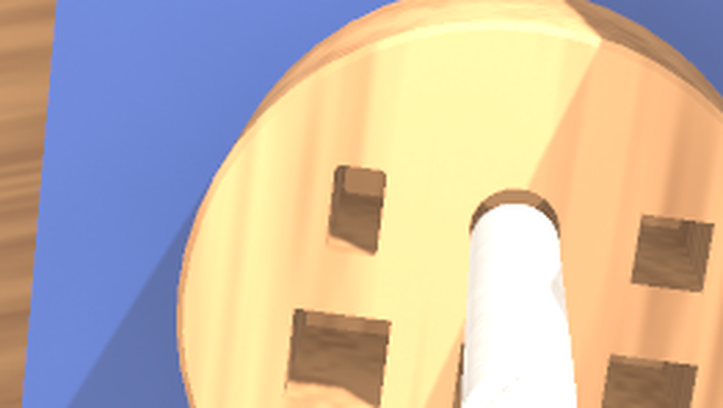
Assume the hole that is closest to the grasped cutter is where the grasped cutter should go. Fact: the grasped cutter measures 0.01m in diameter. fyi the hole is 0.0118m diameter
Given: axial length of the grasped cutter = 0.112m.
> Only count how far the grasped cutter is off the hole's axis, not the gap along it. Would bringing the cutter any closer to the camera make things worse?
Yes

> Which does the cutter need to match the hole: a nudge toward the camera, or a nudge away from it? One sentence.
It needs a nudge away from the camera.

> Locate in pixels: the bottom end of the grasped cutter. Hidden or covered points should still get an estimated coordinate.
[514, 243]

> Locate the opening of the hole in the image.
[514, 232]

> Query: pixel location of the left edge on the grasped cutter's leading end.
[478, 245]

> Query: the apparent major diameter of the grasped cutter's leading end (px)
71

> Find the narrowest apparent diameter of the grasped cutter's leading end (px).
67

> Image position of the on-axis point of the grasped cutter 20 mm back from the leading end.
[516, 304]

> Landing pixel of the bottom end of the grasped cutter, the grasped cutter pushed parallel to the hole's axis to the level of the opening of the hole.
[511, 180]
